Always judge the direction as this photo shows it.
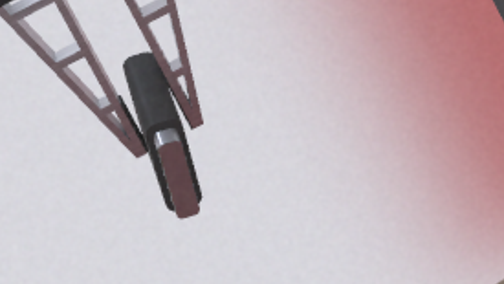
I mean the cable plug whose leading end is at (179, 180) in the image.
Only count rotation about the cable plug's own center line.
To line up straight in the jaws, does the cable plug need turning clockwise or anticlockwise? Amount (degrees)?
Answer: anticlockwise, 11°
